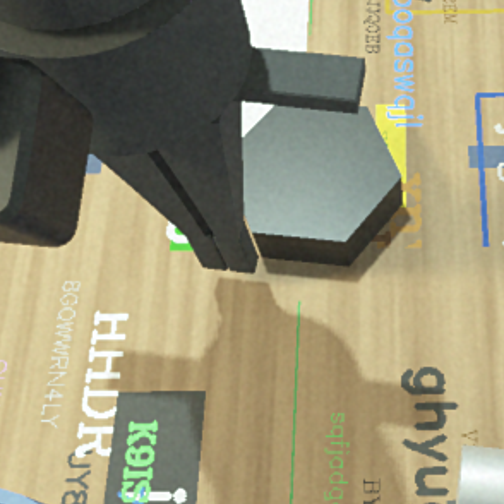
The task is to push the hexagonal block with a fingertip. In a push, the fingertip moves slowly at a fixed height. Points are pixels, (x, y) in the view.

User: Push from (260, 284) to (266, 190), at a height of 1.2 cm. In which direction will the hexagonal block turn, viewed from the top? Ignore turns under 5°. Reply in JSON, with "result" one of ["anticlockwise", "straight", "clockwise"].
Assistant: {"result": "clockwise"}
